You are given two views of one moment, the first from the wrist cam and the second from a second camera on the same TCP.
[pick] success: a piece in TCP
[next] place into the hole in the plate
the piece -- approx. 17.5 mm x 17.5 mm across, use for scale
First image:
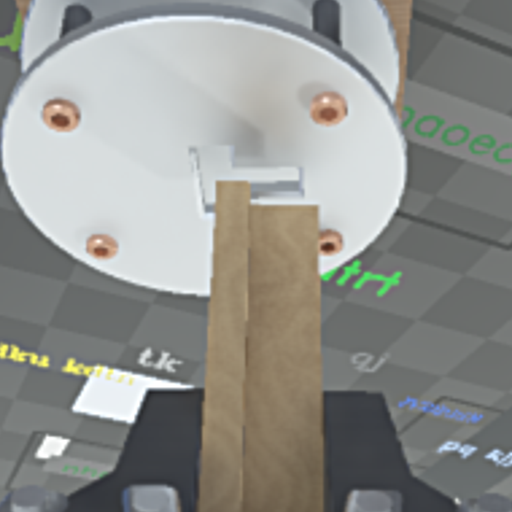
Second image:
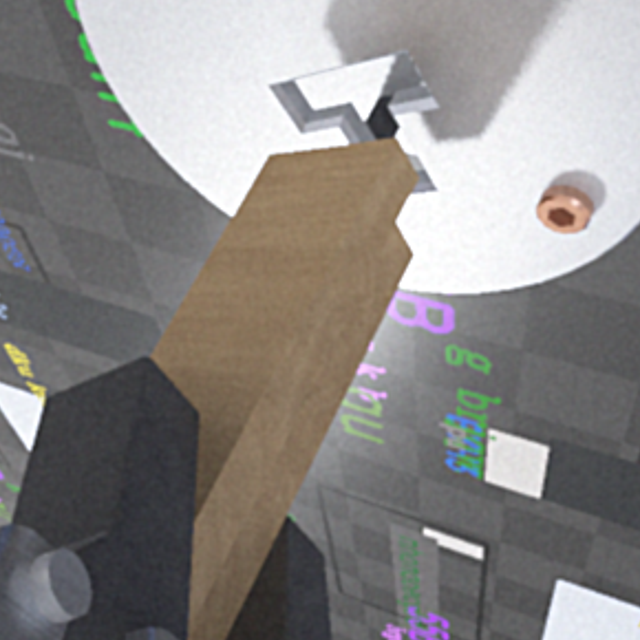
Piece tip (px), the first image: (267, 215)
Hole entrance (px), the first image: (248, 183)
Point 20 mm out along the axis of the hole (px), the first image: (245, 274)
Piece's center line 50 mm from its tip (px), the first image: (263, 476)
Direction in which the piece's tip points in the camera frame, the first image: [0.01, -0.85, 0.52]
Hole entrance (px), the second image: (373, 134)
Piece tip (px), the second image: (363, 203)
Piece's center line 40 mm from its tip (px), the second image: (211, 489)
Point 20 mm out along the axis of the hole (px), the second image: (303, 264)
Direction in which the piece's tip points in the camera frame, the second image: [0.44, -0.82, 0.36]
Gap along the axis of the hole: 7.4 mm
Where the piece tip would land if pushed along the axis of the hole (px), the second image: (387, 157)
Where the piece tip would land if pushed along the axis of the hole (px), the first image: (268, 183)
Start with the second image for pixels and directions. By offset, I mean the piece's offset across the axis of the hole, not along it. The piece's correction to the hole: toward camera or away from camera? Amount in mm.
Toward camera, 2.3 mm.
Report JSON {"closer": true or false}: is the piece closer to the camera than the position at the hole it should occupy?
{"closer": false}
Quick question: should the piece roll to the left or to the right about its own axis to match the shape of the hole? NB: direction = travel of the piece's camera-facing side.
Left
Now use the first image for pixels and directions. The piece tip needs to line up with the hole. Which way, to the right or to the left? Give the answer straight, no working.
Left
